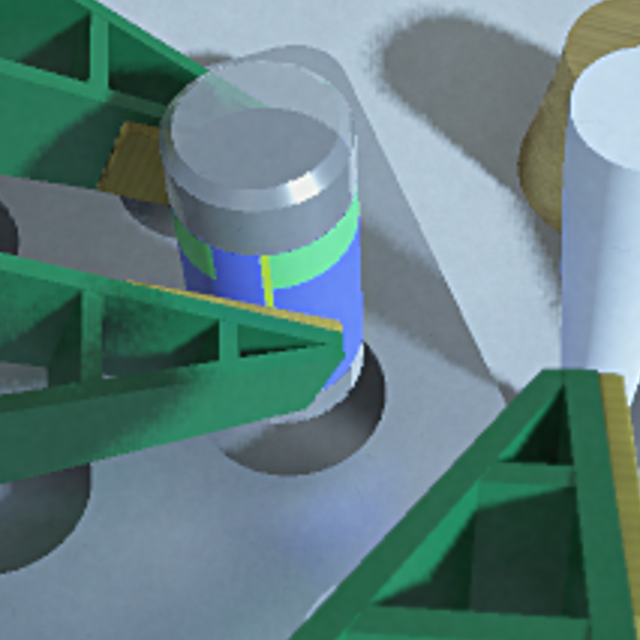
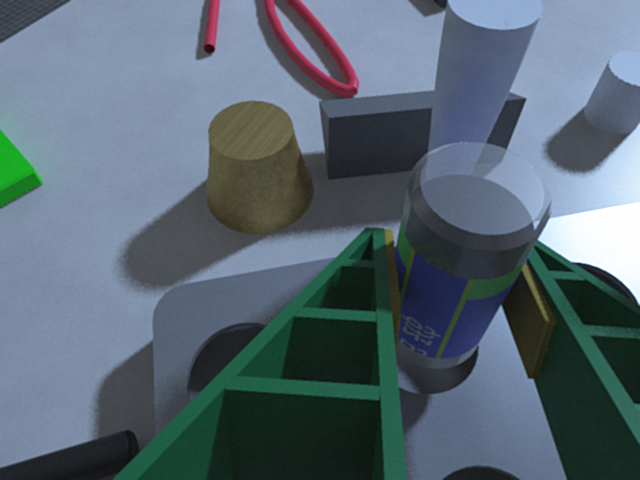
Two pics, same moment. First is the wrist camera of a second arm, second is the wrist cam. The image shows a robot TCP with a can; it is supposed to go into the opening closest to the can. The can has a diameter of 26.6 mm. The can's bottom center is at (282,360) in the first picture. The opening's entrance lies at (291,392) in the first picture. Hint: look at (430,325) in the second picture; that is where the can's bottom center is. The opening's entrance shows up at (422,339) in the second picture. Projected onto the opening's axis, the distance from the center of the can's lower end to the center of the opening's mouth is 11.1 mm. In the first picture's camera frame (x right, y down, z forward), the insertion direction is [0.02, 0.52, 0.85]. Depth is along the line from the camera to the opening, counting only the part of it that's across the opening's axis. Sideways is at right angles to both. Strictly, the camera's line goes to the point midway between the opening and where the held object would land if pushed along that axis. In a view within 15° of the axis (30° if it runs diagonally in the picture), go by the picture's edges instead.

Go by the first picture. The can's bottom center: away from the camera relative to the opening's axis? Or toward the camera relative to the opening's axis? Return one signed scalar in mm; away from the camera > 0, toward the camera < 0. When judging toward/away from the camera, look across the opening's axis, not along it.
-0.5
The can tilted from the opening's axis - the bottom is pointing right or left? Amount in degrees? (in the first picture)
0°
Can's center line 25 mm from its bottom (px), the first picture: (272,270)
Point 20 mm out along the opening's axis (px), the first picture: (284,327)
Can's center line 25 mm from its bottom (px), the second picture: (447,278)
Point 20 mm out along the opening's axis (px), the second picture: (433,307)
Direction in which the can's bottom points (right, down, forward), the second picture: [0.01, 0.58, 0.82]
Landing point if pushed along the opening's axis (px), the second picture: (424,342)
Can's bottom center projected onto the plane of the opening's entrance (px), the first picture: (286,395)
